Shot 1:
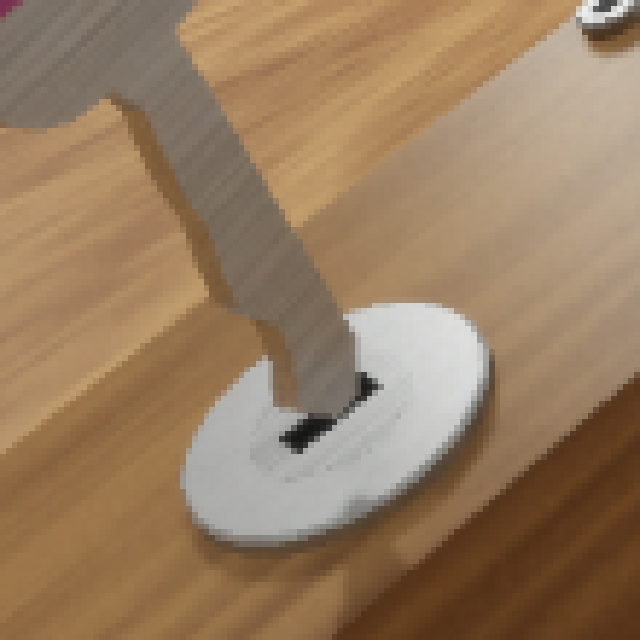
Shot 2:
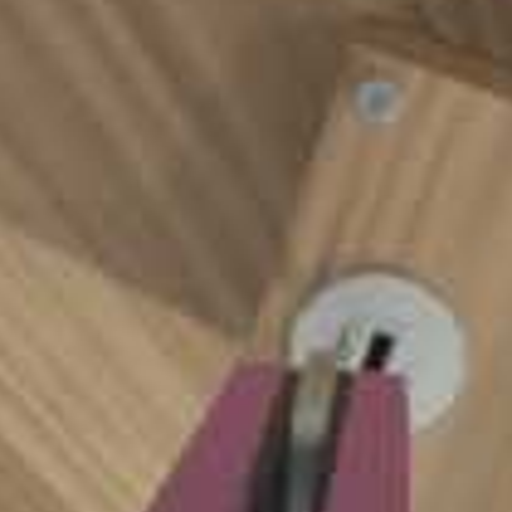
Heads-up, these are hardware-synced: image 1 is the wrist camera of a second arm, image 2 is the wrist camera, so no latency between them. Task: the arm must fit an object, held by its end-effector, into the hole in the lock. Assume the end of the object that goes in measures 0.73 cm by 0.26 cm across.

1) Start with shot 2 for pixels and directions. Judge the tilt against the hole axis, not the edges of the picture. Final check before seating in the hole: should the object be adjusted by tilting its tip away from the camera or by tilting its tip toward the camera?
It should be adjusted by tilting its tip 2° toward the camera.

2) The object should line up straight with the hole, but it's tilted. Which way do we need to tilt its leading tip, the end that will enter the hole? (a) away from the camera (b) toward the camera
b

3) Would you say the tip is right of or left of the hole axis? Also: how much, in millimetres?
Left, 4 mm

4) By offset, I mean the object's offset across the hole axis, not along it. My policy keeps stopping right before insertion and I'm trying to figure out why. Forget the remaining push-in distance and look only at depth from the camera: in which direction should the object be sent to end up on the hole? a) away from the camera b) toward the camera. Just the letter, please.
a

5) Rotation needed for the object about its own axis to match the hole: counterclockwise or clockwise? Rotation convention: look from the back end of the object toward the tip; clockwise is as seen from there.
Clockwise
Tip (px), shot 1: (334, 404)
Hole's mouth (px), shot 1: (330, 412)
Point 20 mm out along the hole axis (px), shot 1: (209, 198)
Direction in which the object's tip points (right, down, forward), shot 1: [0.44, 0.82, 0.37]
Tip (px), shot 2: (345, 351)
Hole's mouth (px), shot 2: (375, 358)
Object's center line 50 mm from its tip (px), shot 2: (310, 491)
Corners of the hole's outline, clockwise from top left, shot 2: (374, 329), (397, 337), (376, 387), (354, 379)
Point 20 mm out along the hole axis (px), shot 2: (368, 411)
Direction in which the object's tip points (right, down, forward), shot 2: [0.13, -0.38, 0.92]
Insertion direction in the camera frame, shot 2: [0.13, -0.42, 0.90]
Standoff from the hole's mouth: 3 mm
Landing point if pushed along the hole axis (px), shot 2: (346, 343)
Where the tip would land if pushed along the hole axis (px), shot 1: (354, 439)

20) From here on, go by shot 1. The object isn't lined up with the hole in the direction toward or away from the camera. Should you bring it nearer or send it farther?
Farther

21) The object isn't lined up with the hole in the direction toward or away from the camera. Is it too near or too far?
Too near
